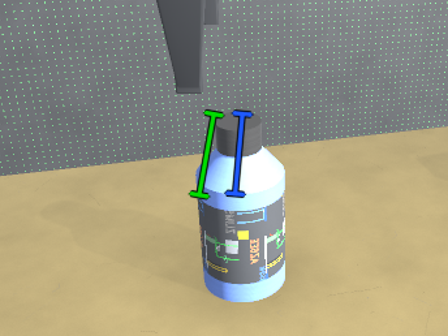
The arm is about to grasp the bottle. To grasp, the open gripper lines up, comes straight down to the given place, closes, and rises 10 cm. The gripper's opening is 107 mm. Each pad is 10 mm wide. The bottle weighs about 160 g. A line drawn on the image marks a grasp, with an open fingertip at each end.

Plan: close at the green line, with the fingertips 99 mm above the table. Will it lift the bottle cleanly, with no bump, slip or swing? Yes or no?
No
